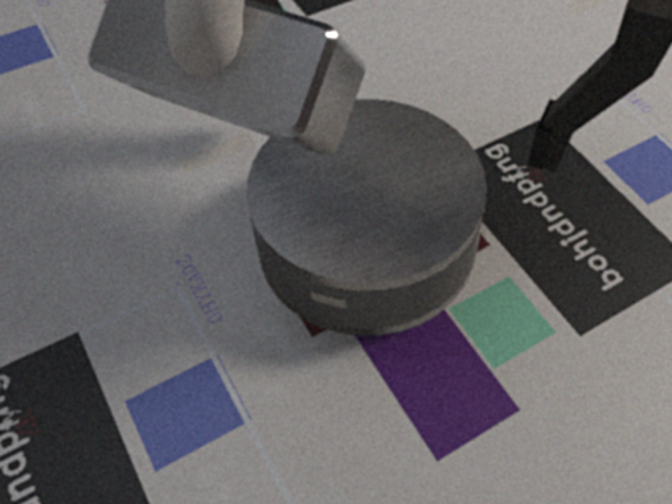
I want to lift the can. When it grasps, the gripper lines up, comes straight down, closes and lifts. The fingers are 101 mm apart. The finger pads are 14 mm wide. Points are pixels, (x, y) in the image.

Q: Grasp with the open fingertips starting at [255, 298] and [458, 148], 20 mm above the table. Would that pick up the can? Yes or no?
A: Yes
